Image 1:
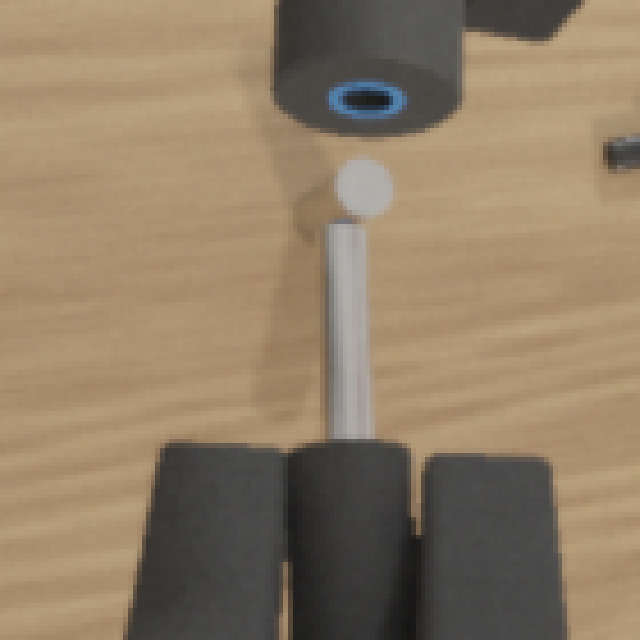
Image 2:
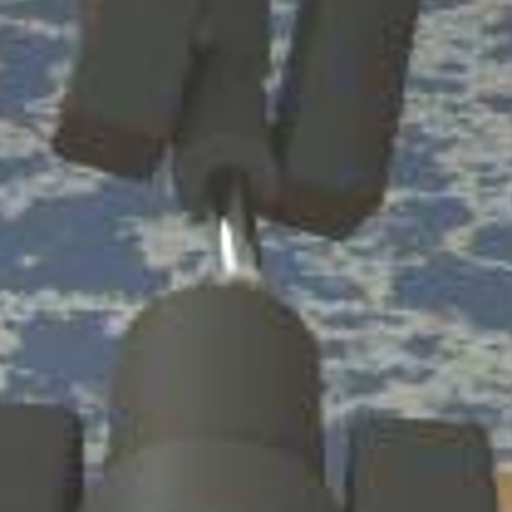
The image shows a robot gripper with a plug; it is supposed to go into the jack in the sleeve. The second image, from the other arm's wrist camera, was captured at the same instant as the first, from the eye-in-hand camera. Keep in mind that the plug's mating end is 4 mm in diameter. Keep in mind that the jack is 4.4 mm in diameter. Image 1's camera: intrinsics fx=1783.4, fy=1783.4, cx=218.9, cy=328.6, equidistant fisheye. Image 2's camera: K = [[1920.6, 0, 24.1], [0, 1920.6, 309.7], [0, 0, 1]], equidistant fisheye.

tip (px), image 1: (341,224)
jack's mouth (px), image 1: (366,99)
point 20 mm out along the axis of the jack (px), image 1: (358,337)
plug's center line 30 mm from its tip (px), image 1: (353,612)
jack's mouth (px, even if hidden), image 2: (218,365)
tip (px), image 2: (241,291)
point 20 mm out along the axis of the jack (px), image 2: (223,224)
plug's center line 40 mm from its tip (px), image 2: (211,71)
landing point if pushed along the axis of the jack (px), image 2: (239,372)
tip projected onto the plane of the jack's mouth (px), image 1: (345,99)

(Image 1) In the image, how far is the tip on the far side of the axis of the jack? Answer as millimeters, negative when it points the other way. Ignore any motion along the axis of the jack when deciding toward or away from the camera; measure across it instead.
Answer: 0

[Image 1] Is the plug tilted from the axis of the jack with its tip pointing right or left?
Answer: left

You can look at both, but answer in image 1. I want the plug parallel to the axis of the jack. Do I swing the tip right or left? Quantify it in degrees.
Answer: right, 4 degrees

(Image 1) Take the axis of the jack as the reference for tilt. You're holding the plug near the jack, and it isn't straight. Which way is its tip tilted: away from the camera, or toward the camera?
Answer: toward

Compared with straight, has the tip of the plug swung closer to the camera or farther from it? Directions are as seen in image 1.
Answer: closer

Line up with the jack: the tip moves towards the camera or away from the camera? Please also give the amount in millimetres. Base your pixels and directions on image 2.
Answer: towards, 1 mm
